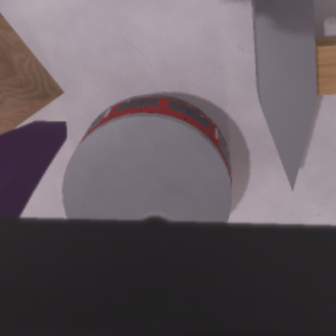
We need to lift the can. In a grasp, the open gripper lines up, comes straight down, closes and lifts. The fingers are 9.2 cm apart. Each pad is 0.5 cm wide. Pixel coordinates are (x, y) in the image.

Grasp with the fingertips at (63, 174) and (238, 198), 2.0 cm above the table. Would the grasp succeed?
Yes
